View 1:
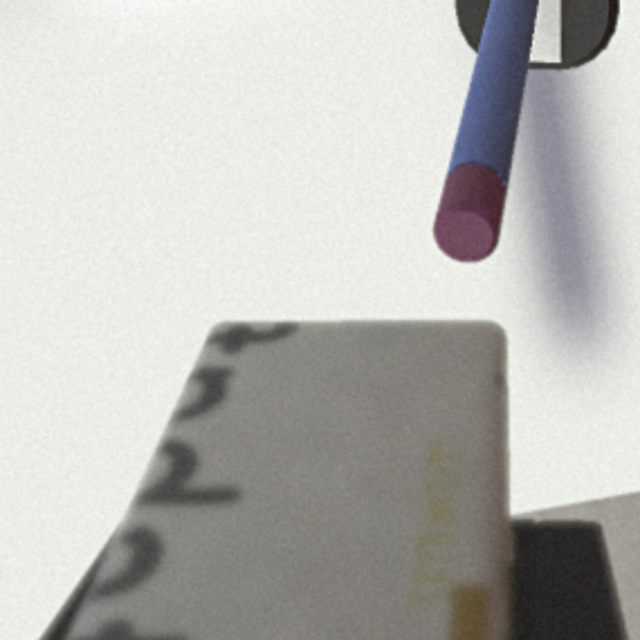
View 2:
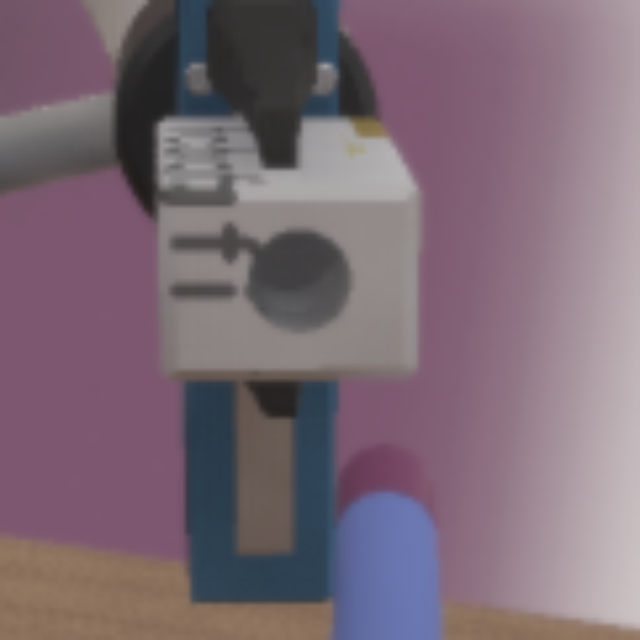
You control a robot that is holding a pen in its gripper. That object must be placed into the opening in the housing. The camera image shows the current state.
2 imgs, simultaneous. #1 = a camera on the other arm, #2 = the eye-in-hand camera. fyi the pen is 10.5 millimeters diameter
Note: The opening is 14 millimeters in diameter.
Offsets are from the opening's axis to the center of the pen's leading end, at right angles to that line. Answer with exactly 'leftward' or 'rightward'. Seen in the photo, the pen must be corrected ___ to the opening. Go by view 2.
leftward

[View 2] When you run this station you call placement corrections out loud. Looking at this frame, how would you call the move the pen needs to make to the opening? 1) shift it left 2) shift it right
1

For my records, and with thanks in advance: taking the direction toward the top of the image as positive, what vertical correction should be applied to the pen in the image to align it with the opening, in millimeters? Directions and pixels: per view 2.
+6.8 mm

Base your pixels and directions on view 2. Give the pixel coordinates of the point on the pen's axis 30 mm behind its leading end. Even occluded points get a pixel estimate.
(386, 599)

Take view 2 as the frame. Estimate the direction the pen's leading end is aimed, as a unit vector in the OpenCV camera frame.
[-0.01, -0.44, 0.90]

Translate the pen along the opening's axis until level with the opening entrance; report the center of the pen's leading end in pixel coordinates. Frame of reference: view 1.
(440, 514)

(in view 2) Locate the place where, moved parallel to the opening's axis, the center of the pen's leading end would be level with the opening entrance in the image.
(335, 330)

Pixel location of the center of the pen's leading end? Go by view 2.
(385, 486)

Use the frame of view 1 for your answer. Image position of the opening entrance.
(370, 477)

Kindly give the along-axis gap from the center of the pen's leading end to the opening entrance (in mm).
70.4 mm

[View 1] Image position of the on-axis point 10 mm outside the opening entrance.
(380, 423)

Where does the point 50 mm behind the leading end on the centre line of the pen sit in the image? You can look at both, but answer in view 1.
(493, 104)

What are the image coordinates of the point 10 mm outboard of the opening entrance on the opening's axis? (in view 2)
(304, 298)

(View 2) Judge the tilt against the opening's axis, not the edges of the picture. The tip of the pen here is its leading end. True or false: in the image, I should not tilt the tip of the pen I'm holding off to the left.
False

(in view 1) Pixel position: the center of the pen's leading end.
(465, 236)

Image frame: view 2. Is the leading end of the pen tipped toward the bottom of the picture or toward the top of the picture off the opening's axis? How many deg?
Up, 4°

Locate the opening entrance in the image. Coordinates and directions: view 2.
(299, 281)
